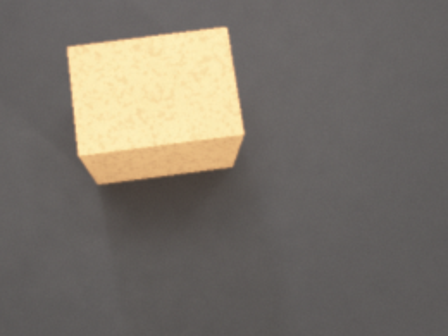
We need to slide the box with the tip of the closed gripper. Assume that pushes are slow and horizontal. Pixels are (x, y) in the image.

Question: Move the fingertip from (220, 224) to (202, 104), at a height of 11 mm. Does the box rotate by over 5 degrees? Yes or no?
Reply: Yes
